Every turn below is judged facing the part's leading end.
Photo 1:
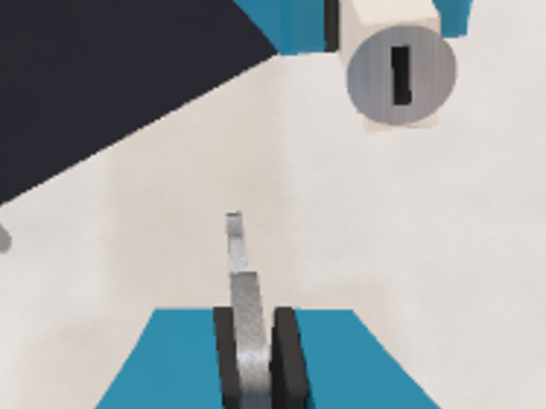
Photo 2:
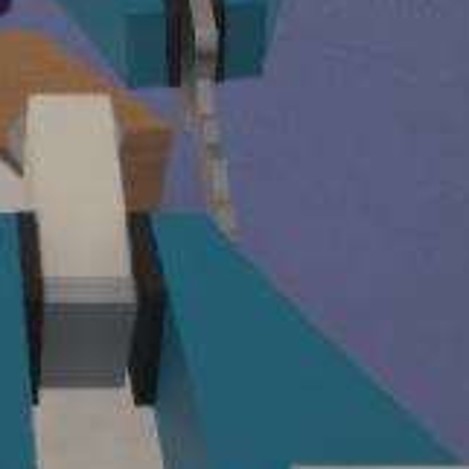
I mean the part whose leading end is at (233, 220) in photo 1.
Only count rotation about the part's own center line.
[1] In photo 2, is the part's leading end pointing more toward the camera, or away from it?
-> toward
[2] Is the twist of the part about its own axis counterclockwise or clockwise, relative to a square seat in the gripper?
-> clockwise
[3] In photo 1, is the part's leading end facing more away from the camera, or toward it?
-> away
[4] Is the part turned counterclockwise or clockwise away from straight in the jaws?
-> clockwise
